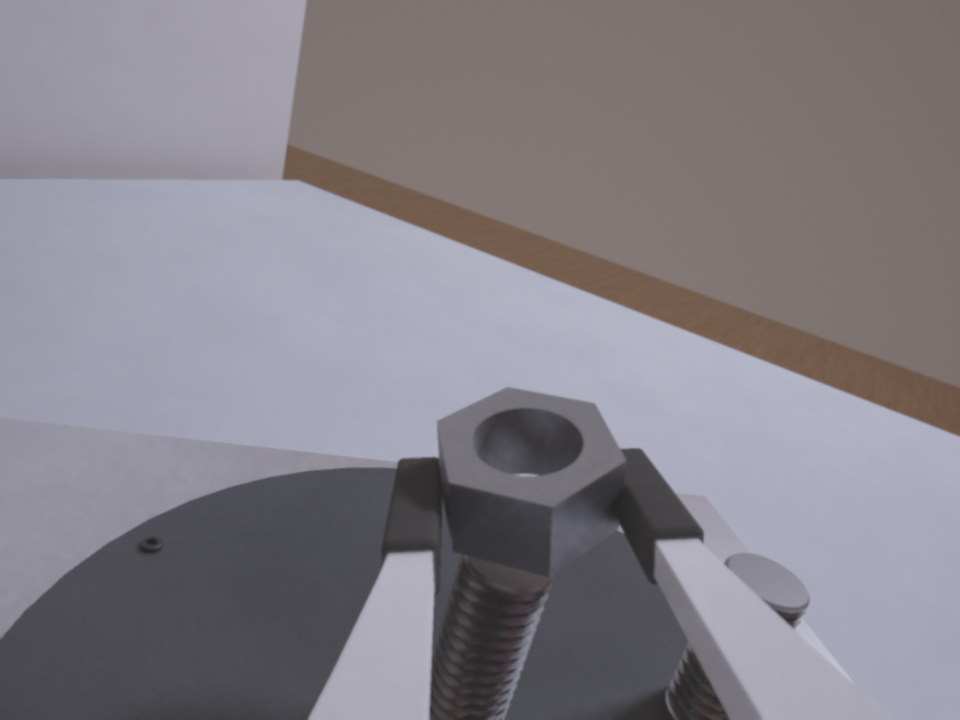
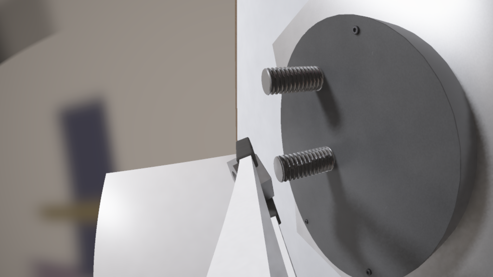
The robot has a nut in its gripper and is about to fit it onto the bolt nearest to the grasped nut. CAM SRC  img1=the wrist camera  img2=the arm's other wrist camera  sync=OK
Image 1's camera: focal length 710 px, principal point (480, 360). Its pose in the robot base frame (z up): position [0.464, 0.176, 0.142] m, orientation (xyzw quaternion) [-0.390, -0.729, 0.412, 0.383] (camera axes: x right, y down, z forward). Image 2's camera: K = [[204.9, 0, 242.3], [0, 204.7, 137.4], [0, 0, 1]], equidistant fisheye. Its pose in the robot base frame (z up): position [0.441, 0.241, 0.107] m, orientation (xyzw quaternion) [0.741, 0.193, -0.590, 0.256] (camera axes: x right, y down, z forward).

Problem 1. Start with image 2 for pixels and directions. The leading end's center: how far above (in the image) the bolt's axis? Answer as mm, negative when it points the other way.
-0.1
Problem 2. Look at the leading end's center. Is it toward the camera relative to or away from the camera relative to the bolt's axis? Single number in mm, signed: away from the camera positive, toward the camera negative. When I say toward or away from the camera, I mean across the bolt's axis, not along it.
-0.3
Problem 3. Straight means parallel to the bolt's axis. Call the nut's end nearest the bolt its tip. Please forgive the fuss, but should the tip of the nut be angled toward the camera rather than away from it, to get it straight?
Yes
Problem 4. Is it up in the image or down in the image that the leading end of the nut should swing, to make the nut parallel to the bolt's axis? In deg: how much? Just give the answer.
16.9° down
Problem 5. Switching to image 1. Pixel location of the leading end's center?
(525, 508)
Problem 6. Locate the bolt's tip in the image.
(509, 558)
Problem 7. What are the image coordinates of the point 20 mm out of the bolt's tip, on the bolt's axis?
(542, 455)
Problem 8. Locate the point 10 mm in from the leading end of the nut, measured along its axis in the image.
(527, 458)
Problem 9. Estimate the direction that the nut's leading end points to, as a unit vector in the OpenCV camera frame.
[0.02, 0.86, 0.51]
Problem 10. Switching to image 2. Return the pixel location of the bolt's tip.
(277, 169)
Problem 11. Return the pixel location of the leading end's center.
(260, 173)
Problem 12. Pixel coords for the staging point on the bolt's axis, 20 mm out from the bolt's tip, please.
(243, 176)
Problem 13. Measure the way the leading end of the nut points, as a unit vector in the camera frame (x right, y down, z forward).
[0.87, -0.42, 0.25]
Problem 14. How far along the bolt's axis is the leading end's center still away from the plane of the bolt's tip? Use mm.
10.3 mm
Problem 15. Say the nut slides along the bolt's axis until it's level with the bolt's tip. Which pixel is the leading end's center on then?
(278, 169)
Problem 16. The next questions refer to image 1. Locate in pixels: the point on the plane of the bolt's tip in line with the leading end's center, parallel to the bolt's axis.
(509, 559)
